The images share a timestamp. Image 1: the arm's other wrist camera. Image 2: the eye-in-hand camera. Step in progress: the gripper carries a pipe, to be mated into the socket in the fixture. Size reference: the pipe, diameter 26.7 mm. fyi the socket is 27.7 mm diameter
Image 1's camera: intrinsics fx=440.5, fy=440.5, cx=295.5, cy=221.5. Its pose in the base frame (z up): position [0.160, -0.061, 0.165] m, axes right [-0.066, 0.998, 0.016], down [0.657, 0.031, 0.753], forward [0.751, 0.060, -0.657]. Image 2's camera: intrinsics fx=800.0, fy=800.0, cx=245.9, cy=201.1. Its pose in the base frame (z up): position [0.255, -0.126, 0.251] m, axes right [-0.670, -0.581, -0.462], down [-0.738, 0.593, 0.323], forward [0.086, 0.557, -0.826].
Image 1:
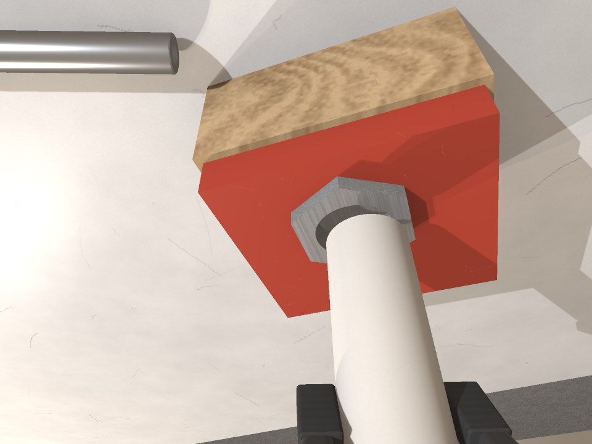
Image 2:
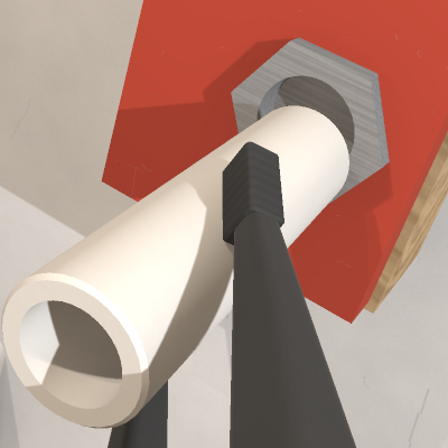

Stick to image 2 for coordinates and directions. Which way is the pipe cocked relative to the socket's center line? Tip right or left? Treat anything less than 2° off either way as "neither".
left

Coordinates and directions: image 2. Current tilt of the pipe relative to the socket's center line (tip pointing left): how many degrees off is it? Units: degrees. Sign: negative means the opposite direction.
3
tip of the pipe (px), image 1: [366, 242]
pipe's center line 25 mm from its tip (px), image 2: [258, 191]
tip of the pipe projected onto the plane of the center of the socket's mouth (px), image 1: [363, 222]
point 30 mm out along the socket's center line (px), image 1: [364, 307]
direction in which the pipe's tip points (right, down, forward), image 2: [0.41, -0.35, 0.84]
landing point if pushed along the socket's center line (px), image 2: [311, 148]

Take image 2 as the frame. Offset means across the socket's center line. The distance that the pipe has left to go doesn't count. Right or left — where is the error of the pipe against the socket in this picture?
Right

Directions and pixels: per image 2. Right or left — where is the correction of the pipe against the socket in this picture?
Left
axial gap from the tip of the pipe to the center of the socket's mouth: 8.7 mm
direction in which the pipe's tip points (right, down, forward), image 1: [0.00, -0.71, 0.70]
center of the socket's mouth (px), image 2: [304, 128]
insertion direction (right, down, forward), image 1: [-0.02, -0.75, 0.66]
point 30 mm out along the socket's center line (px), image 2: [251, 161]
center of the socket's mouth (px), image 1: [354, 232]
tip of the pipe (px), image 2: [298, 157]

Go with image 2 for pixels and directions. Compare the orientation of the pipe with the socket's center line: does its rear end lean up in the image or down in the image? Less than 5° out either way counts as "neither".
neither

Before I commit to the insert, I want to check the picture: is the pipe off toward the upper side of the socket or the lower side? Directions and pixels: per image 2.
It's off toward the lower side in the picture.

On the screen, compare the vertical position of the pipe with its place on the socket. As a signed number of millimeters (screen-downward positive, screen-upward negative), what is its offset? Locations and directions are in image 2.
+4.9 mm

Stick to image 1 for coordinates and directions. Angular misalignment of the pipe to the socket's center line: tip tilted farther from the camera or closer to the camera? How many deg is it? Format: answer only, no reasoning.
4° farther

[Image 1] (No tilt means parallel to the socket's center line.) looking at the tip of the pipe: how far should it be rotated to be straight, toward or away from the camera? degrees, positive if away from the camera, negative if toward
-4°
